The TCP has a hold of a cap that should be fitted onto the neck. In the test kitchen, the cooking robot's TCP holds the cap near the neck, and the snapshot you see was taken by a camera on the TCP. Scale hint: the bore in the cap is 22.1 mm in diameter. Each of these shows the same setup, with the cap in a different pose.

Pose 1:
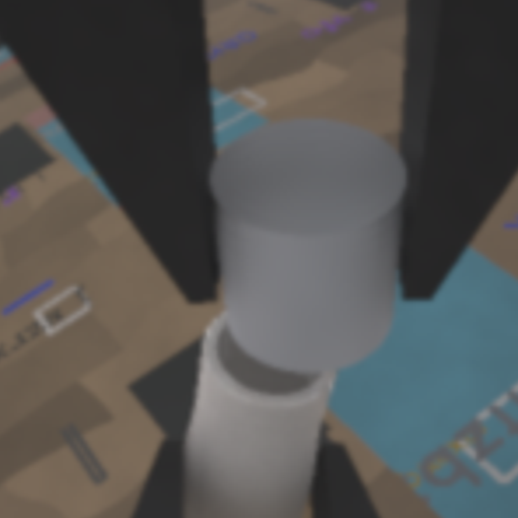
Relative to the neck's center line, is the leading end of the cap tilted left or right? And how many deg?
Right, 10°
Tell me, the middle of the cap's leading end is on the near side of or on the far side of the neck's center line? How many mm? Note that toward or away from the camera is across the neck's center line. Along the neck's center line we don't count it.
Far side, 2.0 mm
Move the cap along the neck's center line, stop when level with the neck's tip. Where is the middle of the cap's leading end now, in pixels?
(300, 347)

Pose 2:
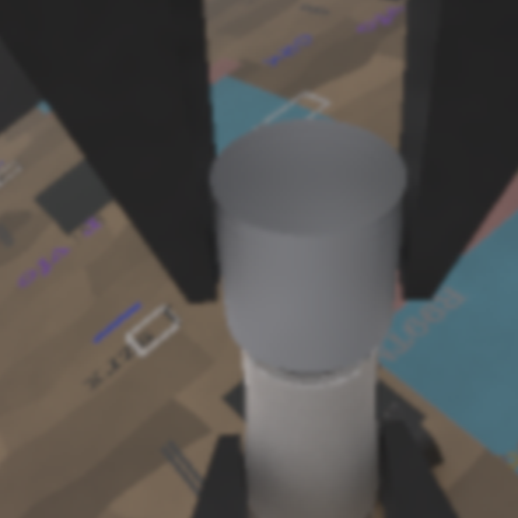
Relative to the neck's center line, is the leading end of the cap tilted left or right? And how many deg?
0°
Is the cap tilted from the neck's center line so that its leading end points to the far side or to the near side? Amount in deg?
0°
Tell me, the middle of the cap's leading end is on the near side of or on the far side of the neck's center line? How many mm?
0.0 mm
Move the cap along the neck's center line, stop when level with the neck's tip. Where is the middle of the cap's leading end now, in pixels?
(310, 332)

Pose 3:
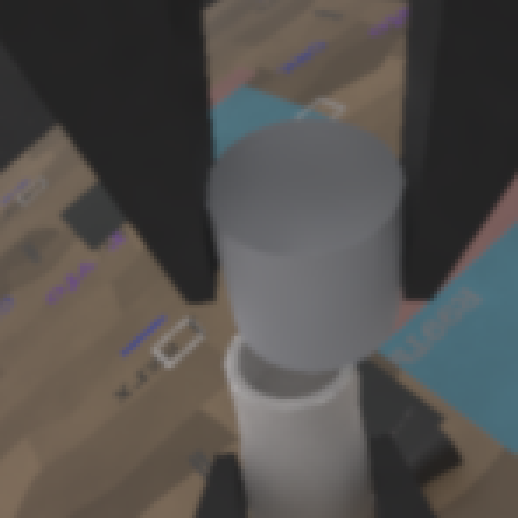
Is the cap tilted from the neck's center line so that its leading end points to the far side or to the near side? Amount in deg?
Far side, 7°
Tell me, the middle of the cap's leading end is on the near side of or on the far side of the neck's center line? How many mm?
Near side, 0.8 mm
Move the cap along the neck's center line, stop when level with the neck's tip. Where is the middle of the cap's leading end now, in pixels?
(322, 356)

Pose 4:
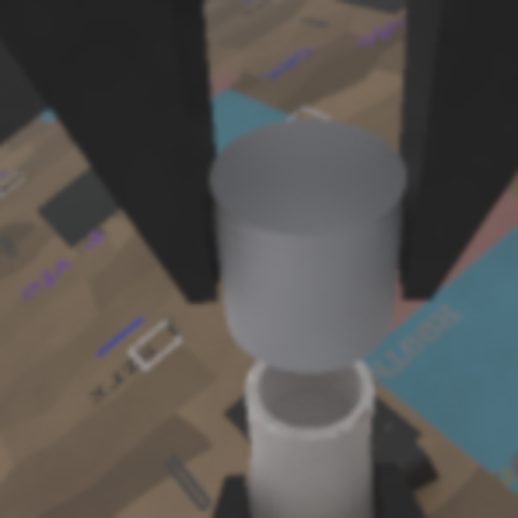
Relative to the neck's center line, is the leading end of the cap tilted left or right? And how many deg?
0°
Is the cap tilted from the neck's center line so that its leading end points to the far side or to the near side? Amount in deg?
0°
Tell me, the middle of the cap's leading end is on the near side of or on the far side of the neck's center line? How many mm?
Far side, 0.1 mm
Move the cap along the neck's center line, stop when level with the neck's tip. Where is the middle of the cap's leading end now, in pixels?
(310, 385)

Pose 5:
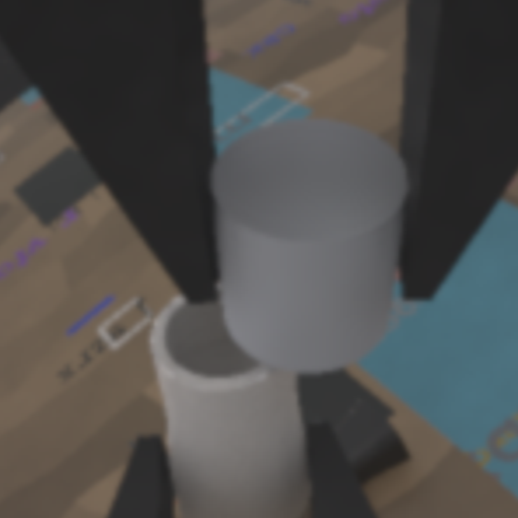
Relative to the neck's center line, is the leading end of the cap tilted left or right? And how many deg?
Left, 1°
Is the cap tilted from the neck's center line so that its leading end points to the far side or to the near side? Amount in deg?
Far side, 2°
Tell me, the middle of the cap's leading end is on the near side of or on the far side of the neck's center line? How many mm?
Far side, 2.7 mm
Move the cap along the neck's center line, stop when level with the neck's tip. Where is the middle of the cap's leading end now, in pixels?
(307, 312)
